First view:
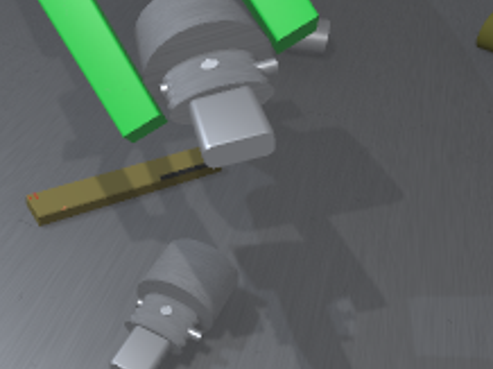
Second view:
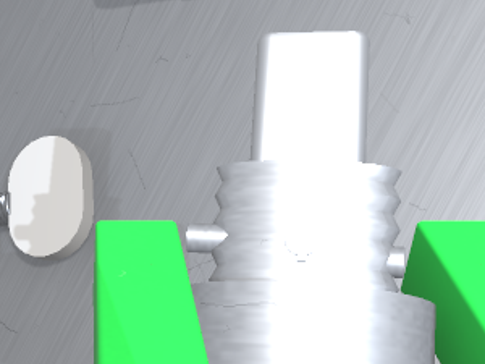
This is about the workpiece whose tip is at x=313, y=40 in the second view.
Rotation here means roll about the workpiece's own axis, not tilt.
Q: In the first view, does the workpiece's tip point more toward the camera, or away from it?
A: toward
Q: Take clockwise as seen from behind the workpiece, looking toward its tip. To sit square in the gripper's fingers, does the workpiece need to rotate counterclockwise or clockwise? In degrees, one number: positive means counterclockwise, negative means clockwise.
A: -17
